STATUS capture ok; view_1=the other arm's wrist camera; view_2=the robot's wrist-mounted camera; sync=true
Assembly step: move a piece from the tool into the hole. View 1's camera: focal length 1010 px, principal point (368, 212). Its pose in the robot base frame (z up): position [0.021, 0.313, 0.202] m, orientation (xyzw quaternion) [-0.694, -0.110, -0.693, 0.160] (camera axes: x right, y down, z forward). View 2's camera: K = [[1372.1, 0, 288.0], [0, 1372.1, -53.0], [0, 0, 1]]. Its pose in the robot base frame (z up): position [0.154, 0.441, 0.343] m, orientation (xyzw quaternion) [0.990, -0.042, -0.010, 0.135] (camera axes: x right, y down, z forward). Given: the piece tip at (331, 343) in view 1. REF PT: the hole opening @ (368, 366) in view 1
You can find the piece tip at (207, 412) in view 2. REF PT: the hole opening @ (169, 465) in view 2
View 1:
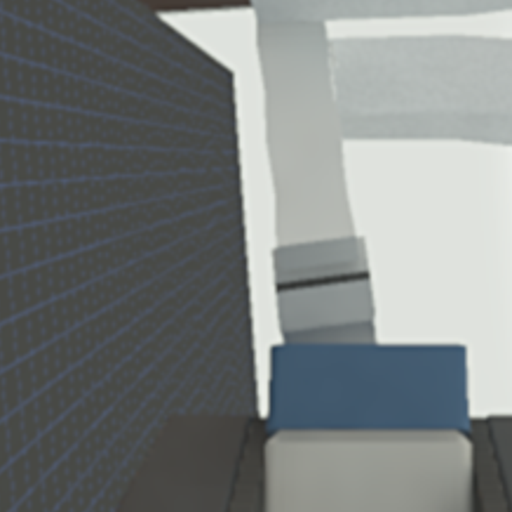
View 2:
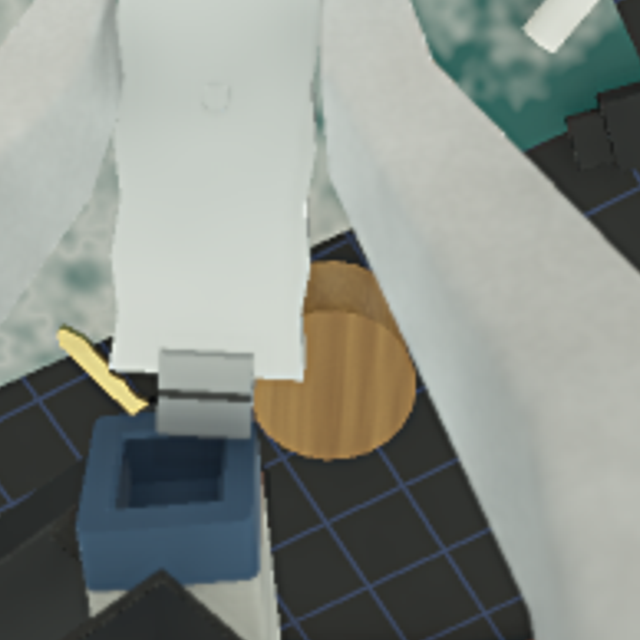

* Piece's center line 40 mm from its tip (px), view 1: (298, 68)
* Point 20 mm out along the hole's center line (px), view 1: (368, 198)
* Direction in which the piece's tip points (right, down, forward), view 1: [0.13, 0.86, -0.49]
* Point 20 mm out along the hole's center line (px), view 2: (149, 323)
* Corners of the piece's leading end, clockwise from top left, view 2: (169, 387), (252, 392), (247, 439), (159, 434)
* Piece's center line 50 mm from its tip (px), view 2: (222, 12)
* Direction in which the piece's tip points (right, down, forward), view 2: [-0.05, 0.98, 0.21]
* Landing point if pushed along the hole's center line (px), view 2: (210, 438)
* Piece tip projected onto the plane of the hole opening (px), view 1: (331, 376)

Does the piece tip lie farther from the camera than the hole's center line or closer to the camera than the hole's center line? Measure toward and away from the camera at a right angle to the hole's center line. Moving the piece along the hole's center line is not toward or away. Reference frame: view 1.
Farther

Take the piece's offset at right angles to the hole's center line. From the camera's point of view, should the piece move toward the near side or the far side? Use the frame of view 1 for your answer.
Toward the near side.

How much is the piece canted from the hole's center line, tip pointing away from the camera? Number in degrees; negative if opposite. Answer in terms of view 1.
-8

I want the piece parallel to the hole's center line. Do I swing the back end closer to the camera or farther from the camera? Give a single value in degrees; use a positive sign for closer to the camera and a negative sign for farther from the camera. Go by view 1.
+8

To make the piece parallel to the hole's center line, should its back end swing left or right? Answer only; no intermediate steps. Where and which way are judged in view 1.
Right

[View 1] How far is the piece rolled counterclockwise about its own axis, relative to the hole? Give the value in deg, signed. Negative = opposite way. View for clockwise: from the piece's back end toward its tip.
-2

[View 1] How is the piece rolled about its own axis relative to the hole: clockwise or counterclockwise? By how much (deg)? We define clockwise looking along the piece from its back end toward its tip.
Clockwise, 2 deg

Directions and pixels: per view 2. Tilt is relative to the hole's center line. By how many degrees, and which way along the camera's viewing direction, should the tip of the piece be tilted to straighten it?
6° away from the camera

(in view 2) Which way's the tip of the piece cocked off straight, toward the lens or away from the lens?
Toward
